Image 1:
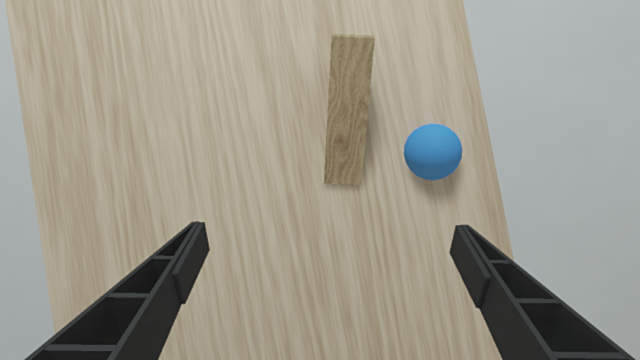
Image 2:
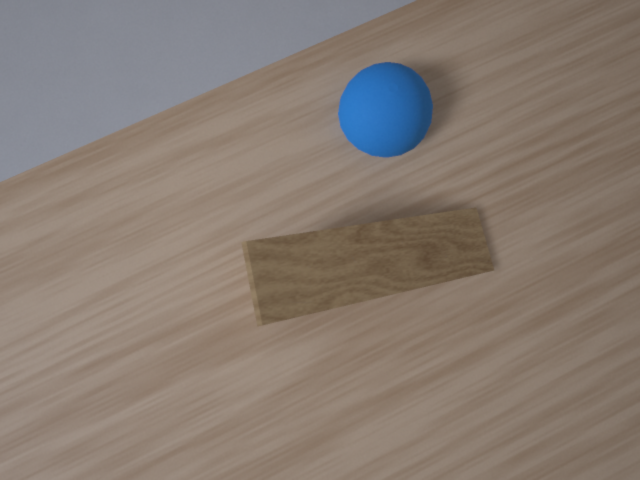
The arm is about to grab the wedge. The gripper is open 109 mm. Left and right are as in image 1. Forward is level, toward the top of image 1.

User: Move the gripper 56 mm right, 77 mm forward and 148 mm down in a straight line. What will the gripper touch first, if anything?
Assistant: The dome
